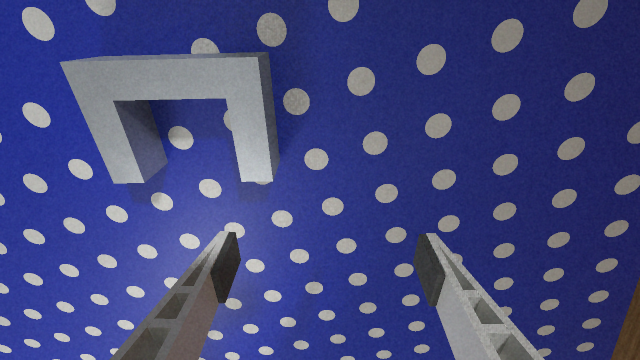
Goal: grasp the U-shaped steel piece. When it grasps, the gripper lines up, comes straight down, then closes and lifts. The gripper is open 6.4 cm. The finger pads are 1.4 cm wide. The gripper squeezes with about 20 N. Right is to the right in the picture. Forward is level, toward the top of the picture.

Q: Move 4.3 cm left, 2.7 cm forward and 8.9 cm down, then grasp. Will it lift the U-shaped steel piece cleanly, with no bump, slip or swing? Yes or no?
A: Yes
